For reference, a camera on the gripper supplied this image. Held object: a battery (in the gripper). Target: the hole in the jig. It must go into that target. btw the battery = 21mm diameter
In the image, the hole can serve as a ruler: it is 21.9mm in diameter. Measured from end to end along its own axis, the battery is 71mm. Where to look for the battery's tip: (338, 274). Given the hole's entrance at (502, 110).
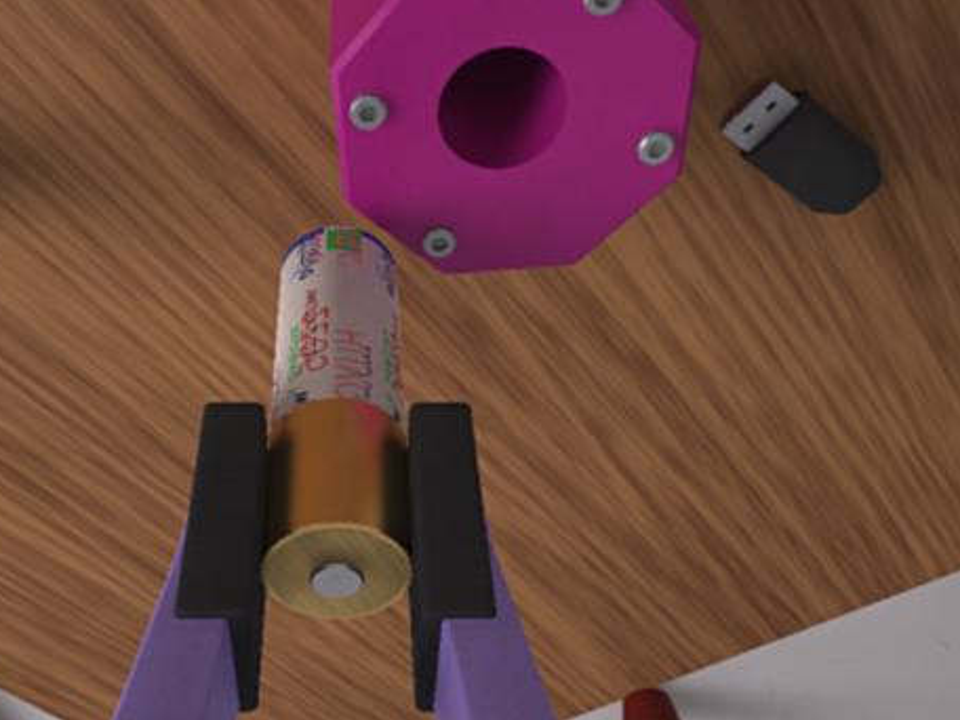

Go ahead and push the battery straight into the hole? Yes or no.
No. Shift the battery 30.9 mm right and 24.4 mm toward the camera. Then slide it straight in.
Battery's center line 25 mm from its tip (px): (338, 362)
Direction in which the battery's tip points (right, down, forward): [0.00, -0.72, 0.69]
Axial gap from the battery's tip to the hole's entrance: 7.1 mm
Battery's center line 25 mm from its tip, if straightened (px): (338, 362)
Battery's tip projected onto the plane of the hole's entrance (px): (339, 251)
